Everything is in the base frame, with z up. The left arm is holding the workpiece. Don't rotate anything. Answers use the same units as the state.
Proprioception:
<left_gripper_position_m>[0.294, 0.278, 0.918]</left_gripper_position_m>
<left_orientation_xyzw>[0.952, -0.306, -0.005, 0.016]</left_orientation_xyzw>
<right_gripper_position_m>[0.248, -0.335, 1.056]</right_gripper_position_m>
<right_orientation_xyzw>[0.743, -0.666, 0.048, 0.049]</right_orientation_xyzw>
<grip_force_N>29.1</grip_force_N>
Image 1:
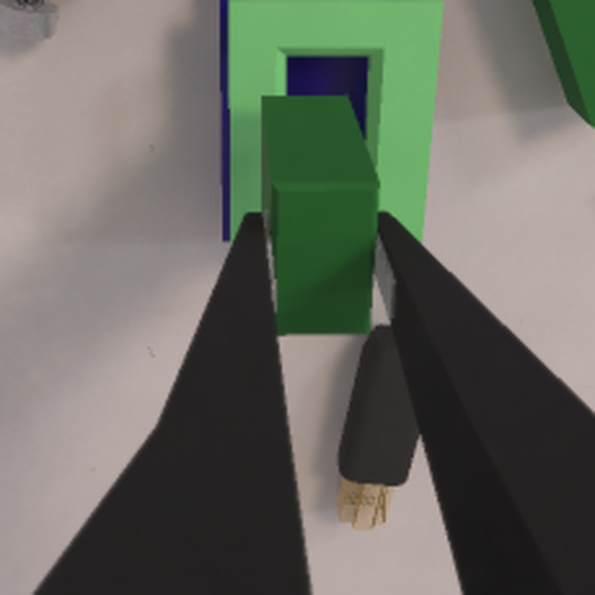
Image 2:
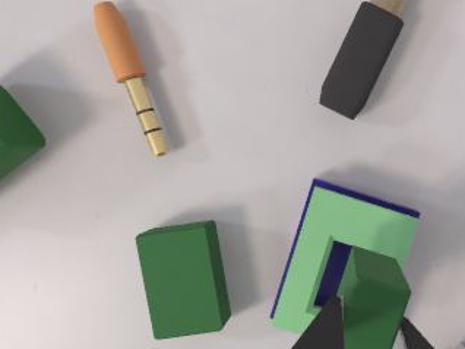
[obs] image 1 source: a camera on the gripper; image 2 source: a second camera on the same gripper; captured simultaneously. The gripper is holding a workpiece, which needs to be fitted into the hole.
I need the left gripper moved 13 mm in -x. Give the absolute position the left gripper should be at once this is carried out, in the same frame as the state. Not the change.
[0.281, 0.278, 0.918]
